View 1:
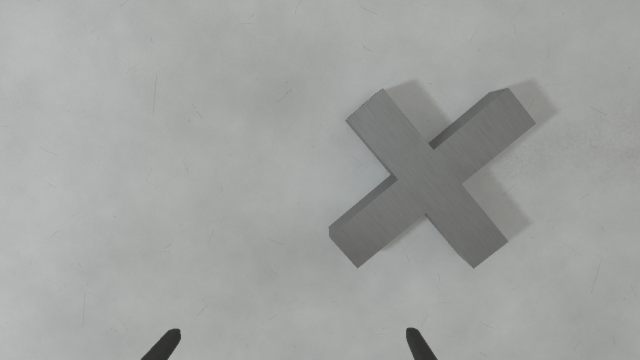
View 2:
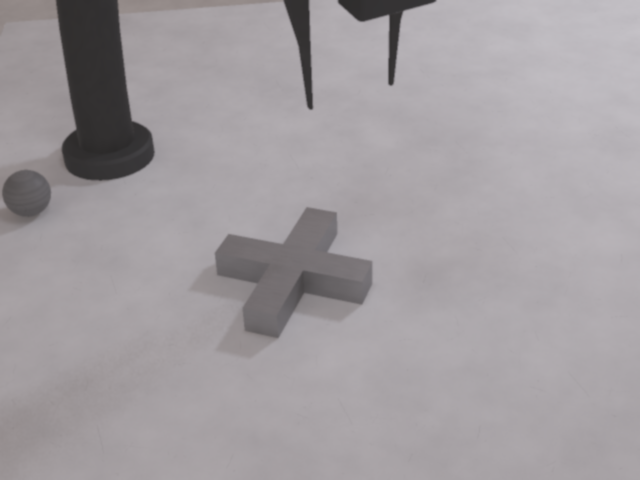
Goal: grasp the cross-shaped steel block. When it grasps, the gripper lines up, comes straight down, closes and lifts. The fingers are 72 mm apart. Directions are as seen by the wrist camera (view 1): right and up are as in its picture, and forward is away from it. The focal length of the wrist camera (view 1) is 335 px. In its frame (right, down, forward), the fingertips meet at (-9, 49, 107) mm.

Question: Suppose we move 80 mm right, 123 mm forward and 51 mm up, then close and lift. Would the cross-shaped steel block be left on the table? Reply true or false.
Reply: false
